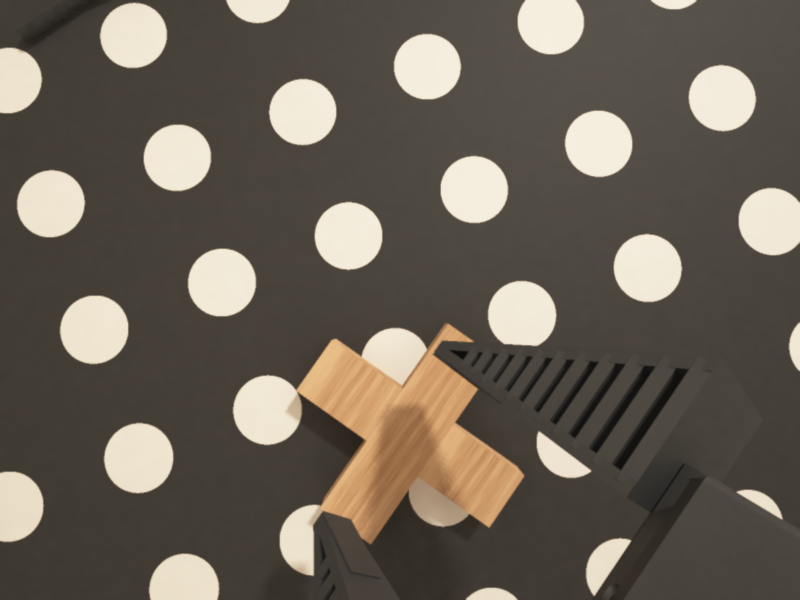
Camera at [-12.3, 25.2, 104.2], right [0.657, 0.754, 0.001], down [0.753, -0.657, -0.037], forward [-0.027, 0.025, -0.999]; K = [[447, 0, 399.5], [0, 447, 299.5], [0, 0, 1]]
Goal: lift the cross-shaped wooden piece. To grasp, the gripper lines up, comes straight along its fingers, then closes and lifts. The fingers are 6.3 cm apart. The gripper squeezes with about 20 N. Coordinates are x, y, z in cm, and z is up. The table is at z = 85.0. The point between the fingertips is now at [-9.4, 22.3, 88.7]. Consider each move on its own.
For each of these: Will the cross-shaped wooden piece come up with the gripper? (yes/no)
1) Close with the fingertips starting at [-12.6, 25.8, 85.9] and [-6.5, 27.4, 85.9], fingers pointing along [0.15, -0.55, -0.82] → yes
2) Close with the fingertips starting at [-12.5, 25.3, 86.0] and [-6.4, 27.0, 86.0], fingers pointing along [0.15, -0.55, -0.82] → yes
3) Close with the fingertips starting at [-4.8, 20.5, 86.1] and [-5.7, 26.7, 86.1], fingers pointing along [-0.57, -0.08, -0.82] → yes
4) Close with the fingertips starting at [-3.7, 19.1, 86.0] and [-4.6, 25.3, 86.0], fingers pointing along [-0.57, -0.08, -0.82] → yes
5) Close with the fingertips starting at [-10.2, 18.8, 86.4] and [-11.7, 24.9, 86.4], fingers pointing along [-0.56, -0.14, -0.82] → yes
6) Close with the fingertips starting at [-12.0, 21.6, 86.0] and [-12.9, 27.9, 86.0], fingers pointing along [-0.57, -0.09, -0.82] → no
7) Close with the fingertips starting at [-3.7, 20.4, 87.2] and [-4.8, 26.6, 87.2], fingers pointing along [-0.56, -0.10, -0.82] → no
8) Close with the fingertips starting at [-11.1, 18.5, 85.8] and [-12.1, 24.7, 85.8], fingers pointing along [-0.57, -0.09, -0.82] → yes
